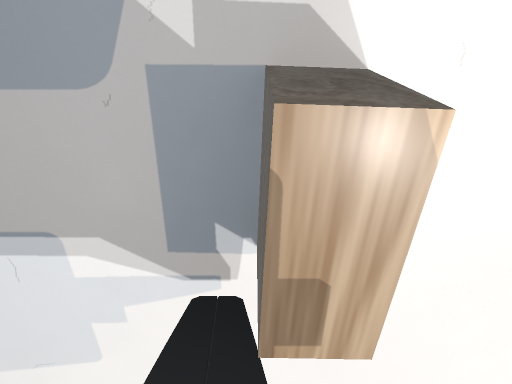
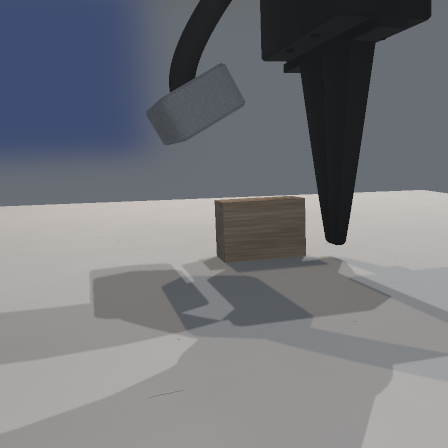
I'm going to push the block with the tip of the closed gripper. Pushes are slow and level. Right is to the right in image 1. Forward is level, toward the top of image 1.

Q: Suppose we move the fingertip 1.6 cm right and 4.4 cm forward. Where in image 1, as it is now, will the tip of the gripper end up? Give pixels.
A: (278, 161)

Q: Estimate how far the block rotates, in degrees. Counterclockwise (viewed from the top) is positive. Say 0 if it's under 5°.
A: 0
